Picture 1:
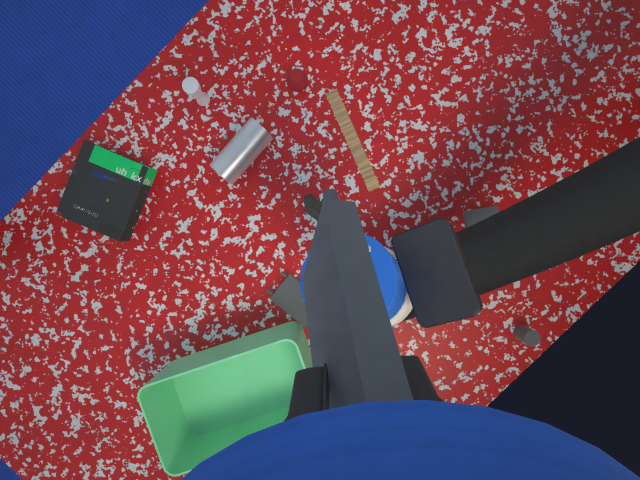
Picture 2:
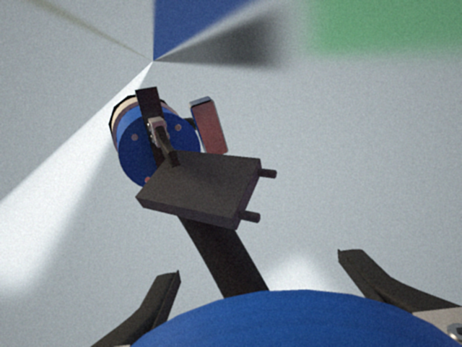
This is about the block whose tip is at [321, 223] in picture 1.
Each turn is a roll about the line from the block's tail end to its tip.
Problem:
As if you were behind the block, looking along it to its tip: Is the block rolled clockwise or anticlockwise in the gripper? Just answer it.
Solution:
clockwise
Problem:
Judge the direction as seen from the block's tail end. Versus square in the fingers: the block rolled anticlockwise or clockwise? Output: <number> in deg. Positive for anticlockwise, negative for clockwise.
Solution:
-19
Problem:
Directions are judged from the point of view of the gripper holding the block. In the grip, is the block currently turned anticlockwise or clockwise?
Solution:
clockwise
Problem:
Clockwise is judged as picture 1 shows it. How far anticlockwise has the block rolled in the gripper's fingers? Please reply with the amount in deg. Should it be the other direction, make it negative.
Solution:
-19
